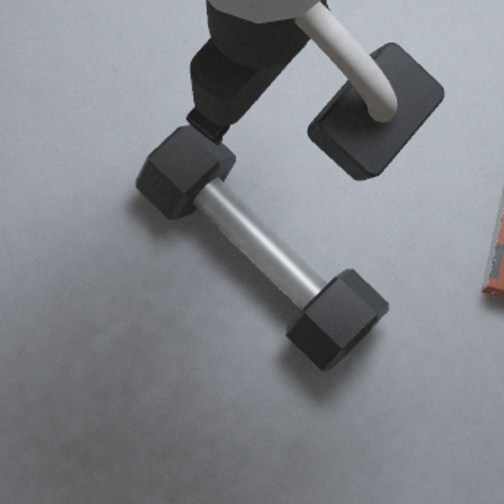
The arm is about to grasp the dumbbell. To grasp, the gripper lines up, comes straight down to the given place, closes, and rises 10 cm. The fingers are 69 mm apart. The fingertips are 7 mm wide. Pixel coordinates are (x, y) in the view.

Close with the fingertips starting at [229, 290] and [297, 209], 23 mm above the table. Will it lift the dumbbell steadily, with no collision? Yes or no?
Yes
